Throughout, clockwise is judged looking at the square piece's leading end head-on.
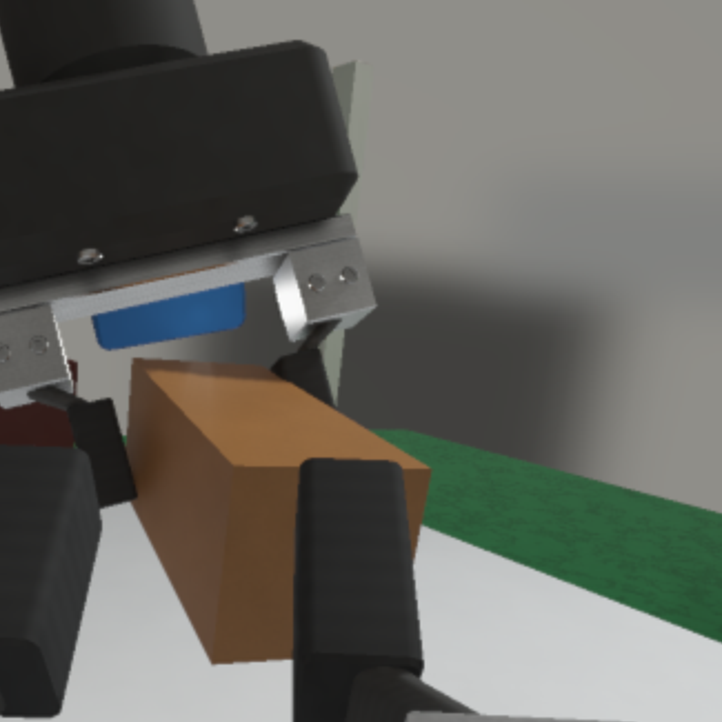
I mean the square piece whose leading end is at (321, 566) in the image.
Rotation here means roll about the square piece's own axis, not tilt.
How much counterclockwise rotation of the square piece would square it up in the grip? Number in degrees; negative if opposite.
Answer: 17

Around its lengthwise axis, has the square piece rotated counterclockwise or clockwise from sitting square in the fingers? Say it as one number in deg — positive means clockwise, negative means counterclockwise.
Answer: 17
